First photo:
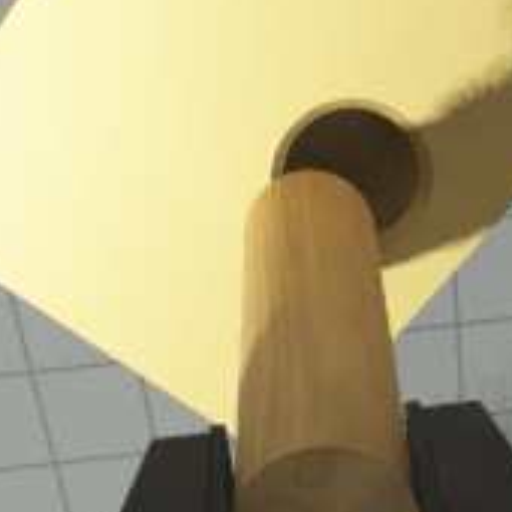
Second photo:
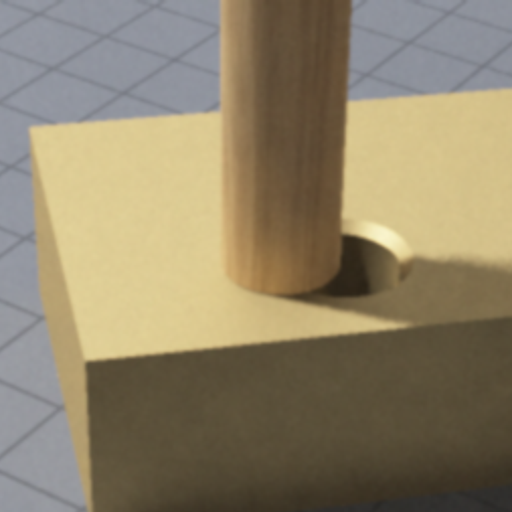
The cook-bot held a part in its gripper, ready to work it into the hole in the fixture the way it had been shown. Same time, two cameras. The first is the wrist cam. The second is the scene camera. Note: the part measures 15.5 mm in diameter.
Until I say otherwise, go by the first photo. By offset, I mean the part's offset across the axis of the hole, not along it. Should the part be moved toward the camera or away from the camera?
toward the camera
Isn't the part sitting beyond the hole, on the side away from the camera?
Yes
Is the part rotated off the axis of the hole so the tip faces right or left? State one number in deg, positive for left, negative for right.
-1
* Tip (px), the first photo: (309, 233)
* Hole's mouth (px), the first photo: (352, 180)
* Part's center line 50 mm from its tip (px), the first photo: (321, 451)
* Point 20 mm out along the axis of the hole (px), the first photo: (363, 248)
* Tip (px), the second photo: (280, 261)
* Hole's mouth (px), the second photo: (341, 256)
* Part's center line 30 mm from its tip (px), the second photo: (285, 48)
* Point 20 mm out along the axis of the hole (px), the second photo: (349, 120)
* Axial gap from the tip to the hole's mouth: 0.2 mm
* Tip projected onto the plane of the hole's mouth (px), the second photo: (280, 262)
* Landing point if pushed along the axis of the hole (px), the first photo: (309, 233)
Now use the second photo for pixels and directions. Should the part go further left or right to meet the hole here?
right
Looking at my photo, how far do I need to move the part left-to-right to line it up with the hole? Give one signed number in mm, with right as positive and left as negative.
+7.9 mm
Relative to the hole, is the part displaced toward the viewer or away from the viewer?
Toward the viewer
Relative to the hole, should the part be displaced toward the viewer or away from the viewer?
Away from the viewer
